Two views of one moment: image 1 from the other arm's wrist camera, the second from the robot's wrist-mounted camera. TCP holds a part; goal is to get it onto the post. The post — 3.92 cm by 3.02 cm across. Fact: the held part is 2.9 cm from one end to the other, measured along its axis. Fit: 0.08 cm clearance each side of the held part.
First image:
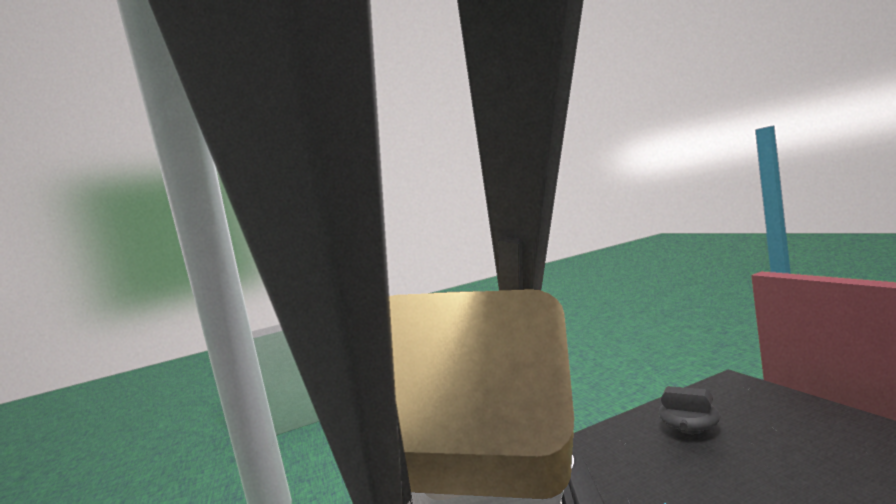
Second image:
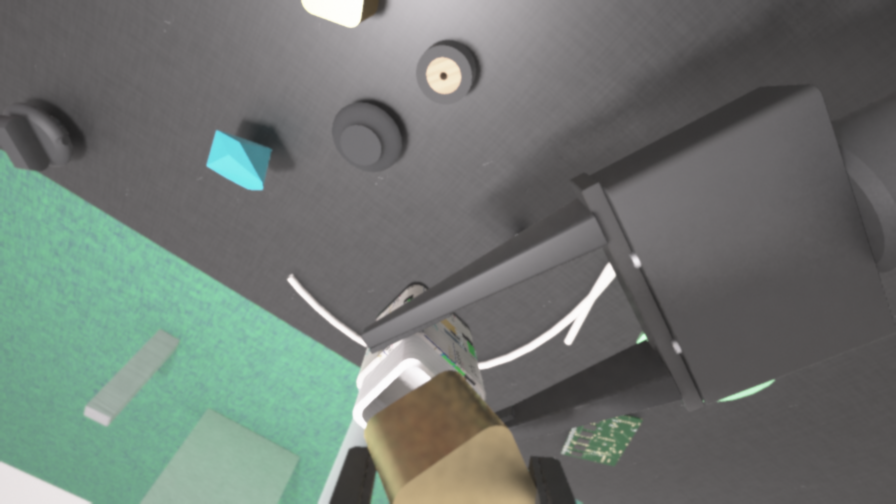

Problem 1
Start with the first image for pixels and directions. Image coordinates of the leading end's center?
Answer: (476, 418)
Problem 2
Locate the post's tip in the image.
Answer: (485, 431)
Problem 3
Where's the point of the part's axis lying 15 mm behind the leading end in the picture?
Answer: (466, 392)
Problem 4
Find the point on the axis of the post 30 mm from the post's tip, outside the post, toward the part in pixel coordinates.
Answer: (499, 347)
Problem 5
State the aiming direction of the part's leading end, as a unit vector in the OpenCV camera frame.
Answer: [0.18, 0.65, 0.73]
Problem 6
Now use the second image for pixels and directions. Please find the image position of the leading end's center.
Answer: (434, 441)
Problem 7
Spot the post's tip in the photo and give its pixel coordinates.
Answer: (421, 421)
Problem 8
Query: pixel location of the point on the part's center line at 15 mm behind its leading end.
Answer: (453, 473)
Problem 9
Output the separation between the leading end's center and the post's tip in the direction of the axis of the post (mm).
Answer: 8.8
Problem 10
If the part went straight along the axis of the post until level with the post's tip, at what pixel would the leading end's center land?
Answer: (434, 424)
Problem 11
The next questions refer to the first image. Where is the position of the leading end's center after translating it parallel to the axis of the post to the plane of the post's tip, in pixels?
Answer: (473, 440)
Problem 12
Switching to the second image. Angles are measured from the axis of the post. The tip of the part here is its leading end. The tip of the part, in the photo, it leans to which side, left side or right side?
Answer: left
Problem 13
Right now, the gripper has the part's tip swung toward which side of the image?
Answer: Left
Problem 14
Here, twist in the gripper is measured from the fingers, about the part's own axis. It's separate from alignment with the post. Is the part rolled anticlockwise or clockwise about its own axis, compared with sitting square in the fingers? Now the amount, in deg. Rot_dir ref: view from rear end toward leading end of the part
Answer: 28° anticlockwise
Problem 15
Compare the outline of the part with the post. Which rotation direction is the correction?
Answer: Counterclockwise
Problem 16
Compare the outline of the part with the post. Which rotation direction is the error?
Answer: Clockwise
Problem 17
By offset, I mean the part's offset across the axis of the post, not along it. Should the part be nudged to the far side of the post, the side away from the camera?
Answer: No
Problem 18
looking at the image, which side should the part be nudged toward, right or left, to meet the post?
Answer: left
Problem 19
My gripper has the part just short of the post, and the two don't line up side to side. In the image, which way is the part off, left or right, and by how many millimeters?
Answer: Right, 4.3 mm
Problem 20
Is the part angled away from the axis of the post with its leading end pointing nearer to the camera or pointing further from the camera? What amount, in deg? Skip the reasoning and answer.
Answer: 4° nearer
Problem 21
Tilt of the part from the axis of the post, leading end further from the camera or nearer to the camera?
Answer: Nearer
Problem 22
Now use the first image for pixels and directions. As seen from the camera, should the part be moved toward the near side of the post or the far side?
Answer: far
